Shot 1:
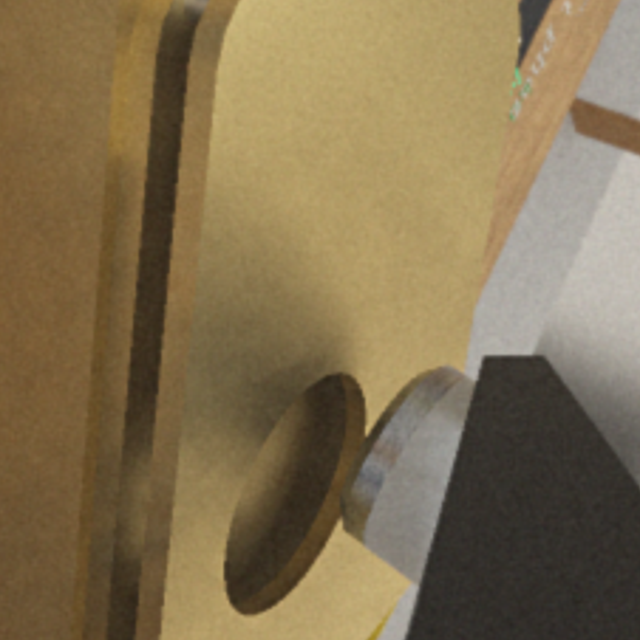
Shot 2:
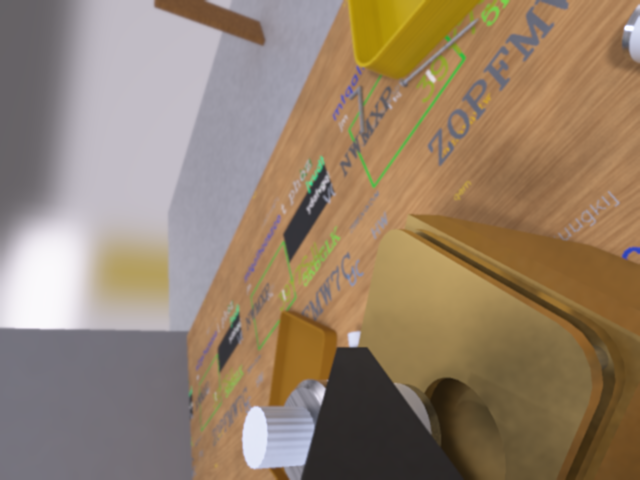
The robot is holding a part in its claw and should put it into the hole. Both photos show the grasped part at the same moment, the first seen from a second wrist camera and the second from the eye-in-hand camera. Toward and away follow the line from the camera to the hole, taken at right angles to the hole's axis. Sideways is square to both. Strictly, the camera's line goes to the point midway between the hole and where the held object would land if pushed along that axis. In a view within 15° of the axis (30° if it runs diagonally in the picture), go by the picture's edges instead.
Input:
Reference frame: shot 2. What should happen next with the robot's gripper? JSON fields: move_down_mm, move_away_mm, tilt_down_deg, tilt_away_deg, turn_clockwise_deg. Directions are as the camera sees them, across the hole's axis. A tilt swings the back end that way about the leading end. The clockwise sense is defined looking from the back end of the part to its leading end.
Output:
{"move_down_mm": 4.5, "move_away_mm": -10.4, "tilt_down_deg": 7, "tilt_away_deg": 11, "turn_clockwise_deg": 0}
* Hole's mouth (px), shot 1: (303, 489)
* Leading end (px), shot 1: (389, 439)
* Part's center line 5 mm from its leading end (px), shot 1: (419, 459)
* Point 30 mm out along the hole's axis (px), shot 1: (515, 584)
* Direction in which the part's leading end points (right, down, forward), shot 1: [-0.83, -0.44, 0.35]
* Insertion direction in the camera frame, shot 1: [-0.90, -0.22, 0.38]
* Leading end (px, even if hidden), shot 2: (410, 431)
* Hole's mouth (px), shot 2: (457, 438)
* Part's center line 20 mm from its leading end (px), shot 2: (354, 433)
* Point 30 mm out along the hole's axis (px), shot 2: (359, 464)
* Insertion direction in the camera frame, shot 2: [0.90, 0.00, 0.44]
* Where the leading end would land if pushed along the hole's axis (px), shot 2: (429, 427)
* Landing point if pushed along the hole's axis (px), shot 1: (349, 422)

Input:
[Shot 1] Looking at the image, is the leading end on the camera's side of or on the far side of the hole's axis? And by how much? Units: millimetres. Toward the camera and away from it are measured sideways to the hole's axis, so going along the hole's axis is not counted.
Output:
5.3 mm to the far side

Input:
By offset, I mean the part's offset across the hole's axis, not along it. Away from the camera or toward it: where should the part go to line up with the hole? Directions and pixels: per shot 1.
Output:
Toward it
